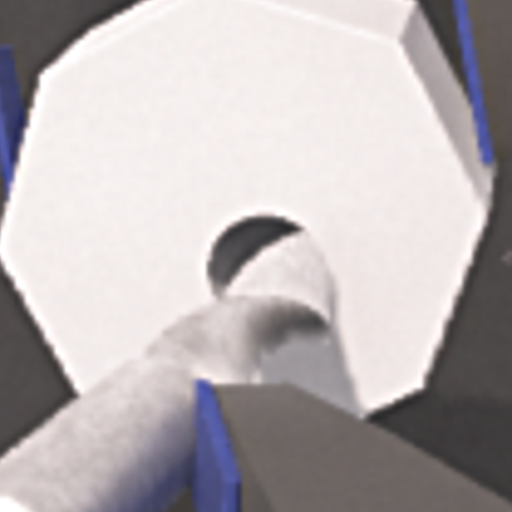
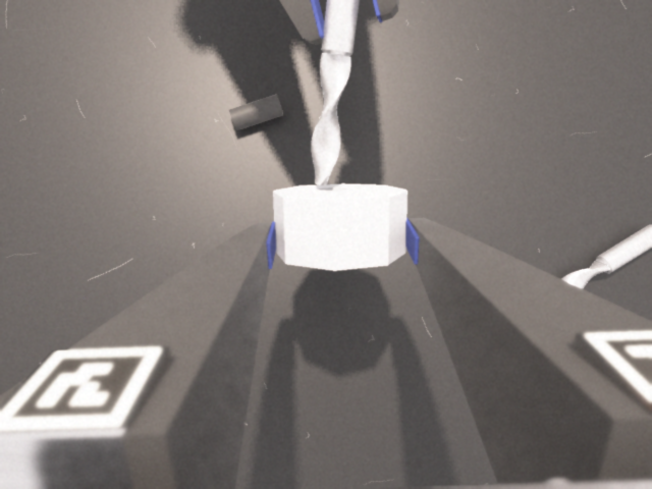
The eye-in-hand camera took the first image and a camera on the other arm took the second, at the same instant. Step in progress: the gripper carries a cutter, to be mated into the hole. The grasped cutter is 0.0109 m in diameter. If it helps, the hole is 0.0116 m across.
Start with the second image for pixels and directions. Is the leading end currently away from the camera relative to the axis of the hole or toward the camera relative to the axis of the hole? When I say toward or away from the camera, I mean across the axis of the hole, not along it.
Away

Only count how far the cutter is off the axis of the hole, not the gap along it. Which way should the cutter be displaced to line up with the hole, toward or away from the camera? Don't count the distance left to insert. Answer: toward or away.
toward

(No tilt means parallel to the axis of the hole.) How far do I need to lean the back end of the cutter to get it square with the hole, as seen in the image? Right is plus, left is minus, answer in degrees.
-8°

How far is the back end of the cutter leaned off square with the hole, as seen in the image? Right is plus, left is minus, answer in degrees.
8°

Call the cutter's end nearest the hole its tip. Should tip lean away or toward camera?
toward

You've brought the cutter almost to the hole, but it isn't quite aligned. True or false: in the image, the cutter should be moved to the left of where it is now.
False
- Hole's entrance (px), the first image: (265, 271)
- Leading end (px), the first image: (306, 286)
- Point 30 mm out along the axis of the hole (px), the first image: (219, 368)
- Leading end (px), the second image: (321, 182)
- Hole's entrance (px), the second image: (332, 189)
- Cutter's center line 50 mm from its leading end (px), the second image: (338, 39)
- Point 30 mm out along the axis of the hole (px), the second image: (331, 105)
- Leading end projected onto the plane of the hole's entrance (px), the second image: (321, 188)
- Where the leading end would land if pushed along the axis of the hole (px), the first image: (309, 279)

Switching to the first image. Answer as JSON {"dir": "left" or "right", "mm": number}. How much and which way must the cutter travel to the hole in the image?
{"dir": "left", "mm": 4.4}

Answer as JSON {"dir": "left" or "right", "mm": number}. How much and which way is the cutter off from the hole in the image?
{"dir": "right", "mm": 4.4}
